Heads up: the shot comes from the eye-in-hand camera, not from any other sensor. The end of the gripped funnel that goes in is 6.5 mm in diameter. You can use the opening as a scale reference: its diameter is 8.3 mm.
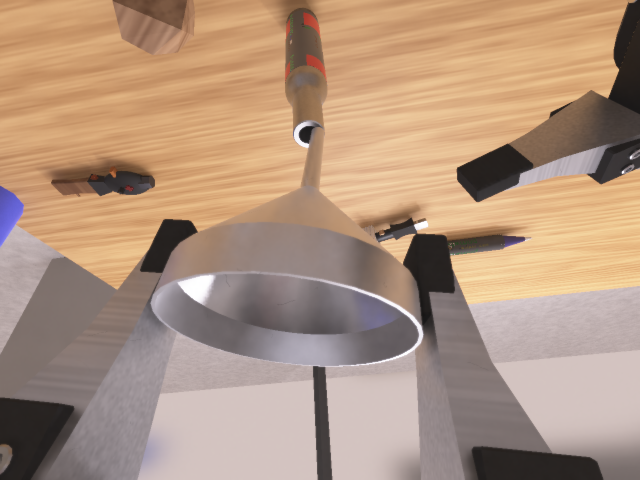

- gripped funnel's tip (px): [318, 132]
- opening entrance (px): [309, 135]
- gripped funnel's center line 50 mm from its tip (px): [302, 235]
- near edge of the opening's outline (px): [308, 125]
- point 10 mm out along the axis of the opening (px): [309, 151]
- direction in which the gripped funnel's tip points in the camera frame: [0.09, -0.82, 0.57]
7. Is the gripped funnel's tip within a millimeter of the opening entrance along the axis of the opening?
yes
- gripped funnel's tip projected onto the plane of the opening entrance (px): [317, 131]
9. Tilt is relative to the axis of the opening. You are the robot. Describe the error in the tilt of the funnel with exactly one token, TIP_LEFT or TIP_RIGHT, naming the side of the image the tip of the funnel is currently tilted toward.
TIP_RIGHT
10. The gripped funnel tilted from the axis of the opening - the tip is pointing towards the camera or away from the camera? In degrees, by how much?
0°
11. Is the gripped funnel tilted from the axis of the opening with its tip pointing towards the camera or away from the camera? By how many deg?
0°
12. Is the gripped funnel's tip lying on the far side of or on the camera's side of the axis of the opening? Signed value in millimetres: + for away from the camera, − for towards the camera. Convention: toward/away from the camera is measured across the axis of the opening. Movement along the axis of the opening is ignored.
-1
